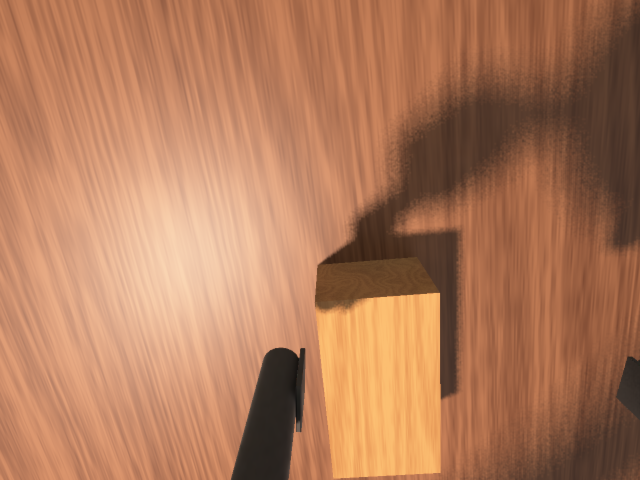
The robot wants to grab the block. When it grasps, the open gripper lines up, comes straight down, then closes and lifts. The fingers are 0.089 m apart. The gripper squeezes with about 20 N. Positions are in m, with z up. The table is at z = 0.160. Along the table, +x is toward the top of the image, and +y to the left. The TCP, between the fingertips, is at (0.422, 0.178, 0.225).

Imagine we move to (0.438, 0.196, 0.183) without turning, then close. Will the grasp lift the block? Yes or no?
No
